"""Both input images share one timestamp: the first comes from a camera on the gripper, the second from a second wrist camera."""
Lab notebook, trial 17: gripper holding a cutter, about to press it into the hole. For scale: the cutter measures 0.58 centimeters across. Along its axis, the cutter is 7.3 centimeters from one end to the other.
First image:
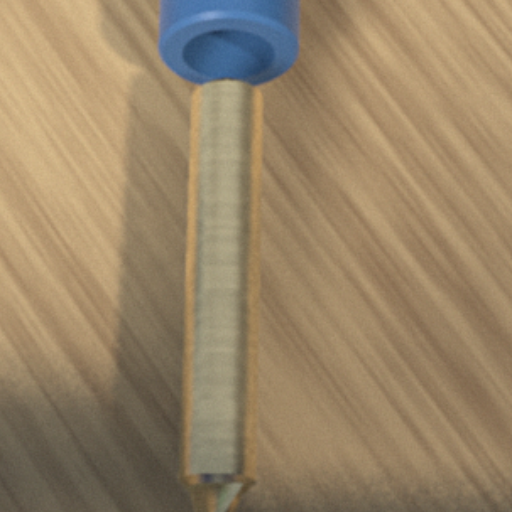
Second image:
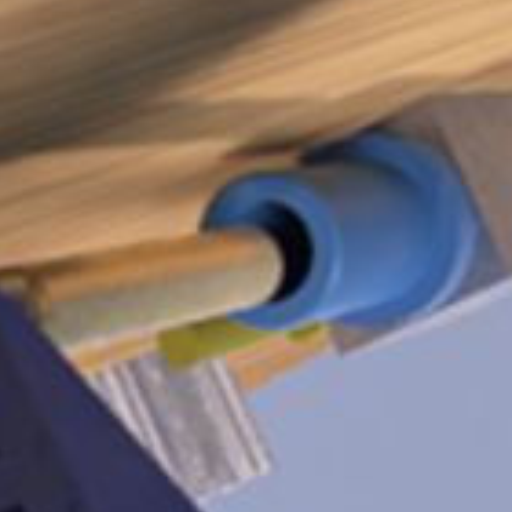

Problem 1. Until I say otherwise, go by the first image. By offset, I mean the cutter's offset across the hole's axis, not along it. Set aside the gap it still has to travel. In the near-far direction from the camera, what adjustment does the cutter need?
Move it farther from the camera.
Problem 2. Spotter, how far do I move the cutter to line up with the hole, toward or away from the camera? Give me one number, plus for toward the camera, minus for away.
-0.7 mm
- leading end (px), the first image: (227, 92)
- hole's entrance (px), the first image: (228, 55)
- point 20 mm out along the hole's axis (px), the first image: (223, 282)
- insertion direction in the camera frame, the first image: [0.03, -0.97, 0.25]
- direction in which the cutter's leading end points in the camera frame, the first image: [0.03, -0.97, 0.26]
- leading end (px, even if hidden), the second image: (246, 265)
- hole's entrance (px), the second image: (265, 251)
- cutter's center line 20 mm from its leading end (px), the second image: (113, 293)
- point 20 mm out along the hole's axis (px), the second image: (135, 276)
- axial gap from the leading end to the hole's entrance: 3.8 mm
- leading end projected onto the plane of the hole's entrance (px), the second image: (269, 260)
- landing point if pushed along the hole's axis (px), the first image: (228, 50)
